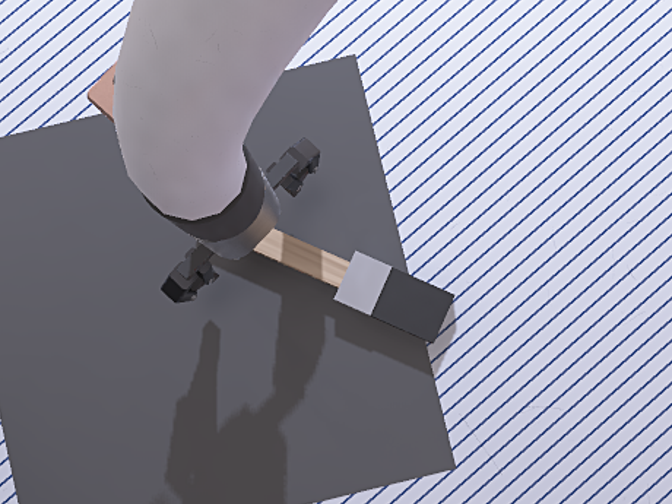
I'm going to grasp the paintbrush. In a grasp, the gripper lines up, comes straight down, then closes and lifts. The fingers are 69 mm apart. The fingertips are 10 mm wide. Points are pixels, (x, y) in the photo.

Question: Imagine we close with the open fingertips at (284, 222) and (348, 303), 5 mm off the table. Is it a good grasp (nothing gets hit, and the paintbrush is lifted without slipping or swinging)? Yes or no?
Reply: No
